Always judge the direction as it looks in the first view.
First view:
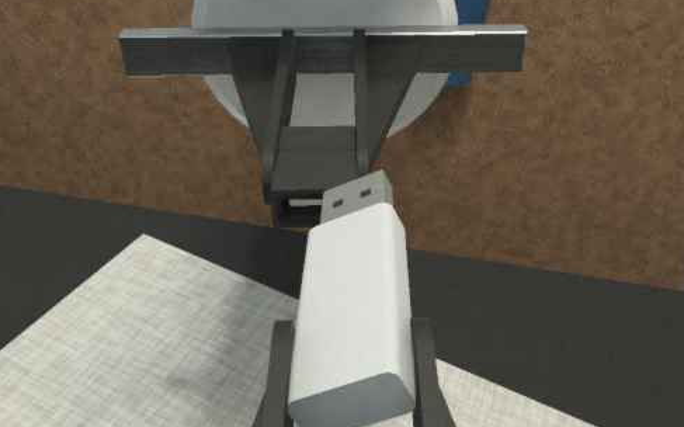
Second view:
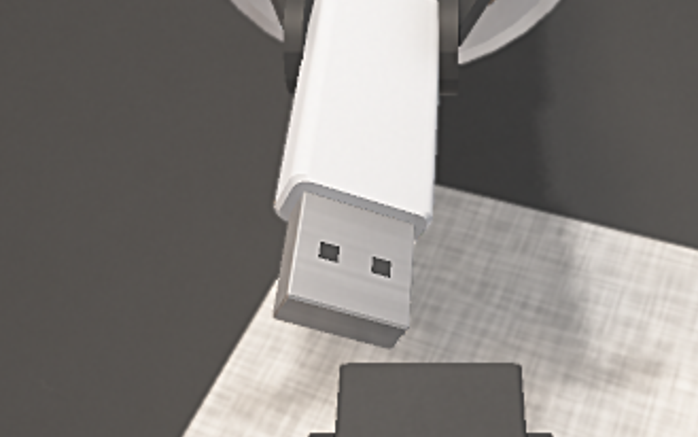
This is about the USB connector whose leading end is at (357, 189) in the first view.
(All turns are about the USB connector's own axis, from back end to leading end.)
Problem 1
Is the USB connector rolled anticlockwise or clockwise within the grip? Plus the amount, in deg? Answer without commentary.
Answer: Anticlockwise, 25°
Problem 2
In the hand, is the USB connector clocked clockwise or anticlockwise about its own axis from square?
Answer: Anticlockwise
